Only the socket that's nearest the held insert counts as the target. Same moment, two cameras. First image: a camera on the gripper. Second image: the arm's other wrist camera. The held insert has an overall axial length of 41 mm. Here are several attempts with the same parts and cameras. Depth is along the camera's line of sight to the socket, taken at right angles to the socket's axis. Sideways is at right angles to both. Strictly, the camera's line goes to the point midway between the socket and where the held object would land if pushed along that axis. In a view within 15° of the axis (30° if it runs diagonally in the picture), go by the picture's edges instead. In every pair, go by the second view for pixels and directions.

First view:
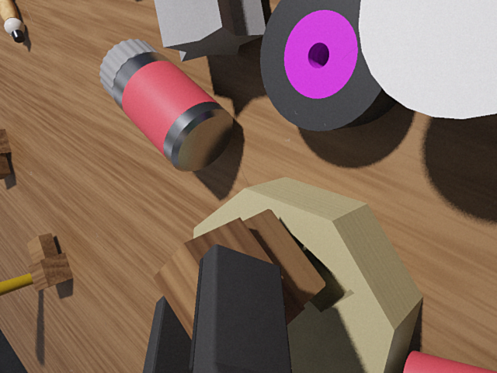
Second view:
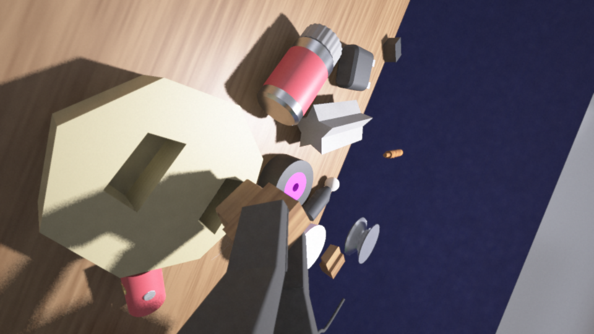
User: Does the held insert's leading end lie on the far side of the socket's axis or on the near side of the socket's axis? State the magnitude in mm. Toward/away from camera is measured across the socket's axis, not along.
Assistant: Far side, 2.5 mm

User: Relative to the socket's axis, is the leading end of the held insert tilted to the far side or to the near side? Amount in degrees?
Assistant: Far side, 1°

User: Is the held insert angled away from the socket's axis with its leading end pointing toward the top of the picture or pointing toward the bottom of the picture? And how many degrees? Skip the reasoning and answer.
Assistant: Up, 4°

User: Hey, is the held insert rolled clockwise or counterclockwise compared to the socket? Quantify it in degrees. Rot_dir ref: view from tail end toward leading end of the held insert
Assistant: Clockwise, 15°

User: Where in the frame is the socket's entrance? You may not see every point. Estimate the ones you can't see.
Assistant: [222, 203]

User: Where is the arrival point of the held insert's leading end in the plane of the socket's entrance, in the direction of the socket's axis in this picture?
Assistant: [232, 196]

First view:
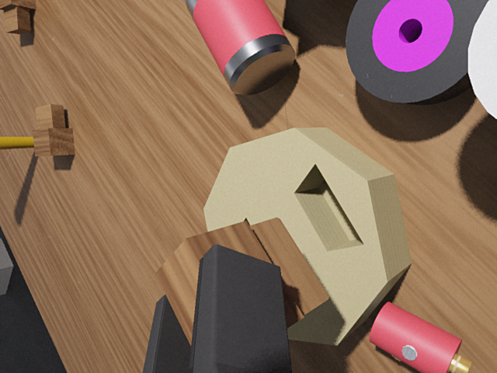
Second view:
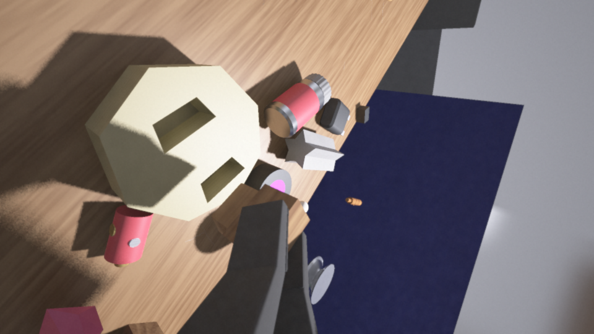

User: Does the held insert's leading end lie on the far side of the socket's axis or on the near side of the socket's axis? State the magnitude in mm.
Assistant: Near side, 7.1 mm

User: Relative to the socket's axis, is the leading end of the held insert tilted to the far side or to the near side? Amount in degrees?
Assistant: Far side, 2°

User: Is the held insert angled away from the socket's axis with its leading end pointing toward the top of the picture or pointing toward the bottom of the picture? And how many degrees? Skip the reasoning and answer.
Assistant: Down, 1°

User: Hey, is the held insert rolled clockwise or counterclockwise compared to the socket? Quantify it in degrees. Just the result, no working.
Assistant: Counterclockwise, 5°

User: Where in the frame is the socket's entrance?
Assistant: [222, 177]

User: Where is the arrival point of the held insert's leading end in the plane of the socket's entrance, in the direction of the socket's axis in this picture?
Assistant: [205, 186]

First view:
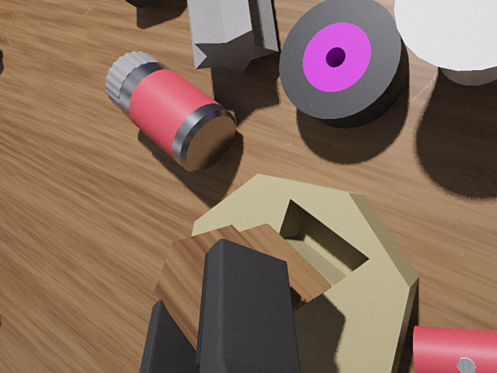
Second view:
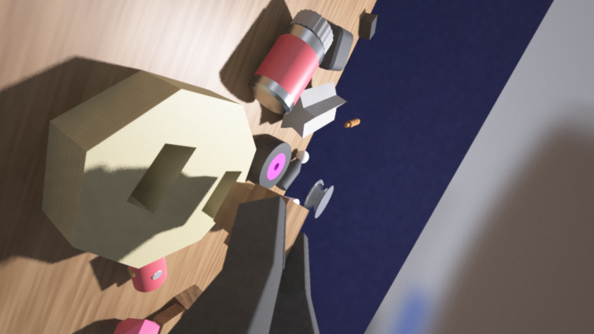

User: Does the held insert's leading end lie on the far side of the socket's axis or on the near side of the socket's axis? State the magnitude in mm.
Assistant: Near side, 6.7 mm

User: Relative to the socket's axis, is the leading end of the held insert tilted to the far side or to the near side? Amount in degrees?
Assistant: Far side, 17°

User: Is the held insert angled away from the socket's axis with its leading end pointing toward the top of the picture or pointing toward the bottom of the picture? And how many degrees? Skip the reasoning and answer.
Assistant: Down, 2°

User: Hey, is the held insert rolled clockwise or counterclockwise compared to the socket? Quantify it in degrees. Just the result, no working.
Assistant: Clockwise, 2°

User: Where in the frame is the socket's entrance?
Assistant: [221, 192]

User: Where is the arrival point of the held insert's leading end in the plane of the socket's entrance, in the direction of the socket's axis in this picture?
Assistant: [214, 191]

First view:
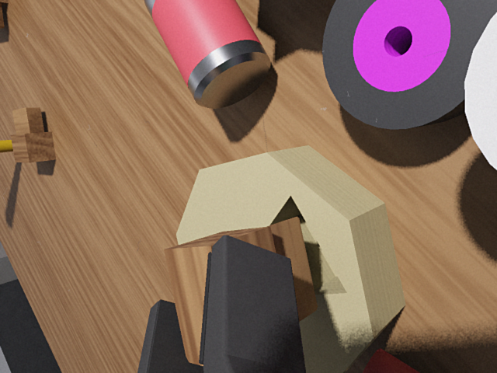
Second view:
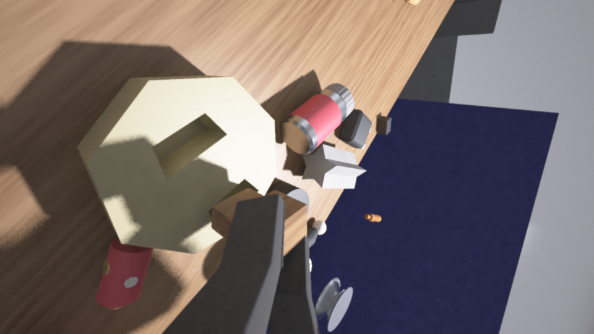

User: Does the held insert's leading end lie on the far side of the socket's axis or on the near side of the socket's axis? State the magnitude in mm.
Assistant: Near side, 2.6 mm

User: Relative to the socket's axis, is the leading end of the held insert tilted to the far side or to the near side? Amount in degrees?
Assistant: Near side, 1°

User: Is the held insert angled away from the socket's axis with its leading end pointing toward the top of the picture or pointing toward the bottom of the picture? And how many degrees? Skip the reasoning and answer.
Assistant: Down, 2°

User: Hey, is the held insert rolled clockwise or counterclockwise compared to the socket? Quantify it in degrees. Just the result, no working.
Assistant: Clockwise, 21°

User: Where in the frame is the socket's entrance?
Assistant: [233, 202]

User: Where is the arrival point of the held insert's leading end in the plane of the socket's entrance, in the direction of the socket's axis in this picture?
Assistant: [229, 202]

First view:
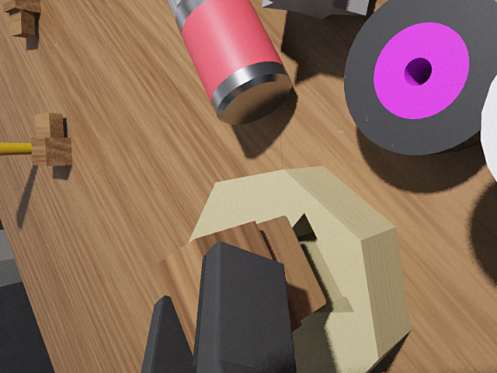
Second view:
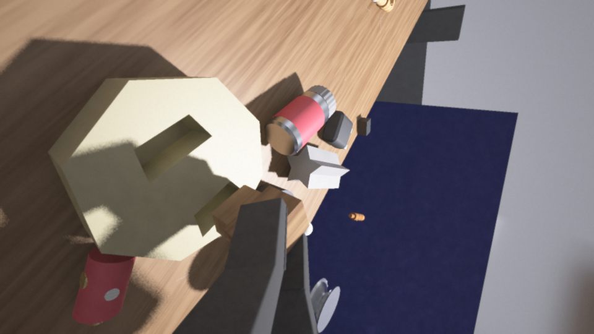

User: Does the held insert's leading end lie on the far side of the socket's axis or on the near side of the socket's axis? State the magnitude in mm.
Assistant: Far side, 1.1 mm

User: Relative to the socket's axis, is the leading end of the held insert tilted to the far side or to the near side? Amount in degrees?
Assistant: Far side, 2°

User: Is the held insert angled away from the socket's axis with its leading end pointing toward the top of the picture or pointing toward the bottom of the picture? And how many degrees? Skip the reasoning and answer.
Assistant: Up, 2°

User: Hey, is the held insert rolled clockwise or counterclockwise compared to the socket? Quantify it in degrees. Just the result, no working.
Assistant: Clockwise, 3°

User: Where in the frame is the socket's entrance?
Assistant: [219, 205]

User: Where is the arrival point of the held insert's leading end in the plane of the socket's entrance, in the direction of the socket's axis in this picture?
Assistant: [224, 200]

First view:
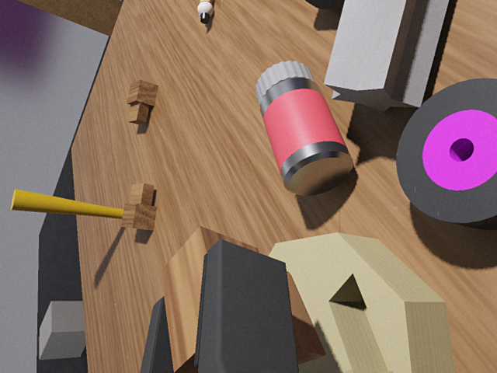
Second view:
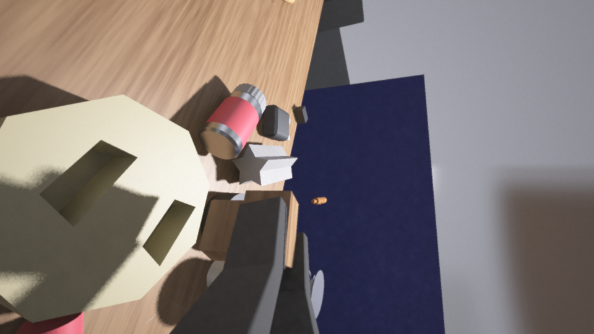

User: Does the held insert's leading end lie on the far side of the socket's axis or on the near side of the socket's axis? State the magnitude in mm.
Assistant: Far side, 0.6 mm

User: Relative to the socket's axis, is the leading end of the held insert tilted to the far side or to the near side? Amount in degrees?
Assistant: Near side, 11°

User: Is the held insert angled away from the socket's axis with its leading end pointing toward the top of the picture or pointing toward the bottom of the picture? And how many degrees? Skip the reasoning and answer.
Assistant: Down, 5°

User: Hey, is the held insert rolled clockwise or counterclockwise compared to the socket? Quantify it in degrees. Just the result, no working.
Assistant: Counterclockwise, 13°

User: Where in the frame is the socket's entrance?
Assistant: [169, 227]

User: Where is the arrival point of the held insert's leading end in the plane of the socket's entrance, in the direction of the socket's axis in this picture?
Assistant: [173, 220]
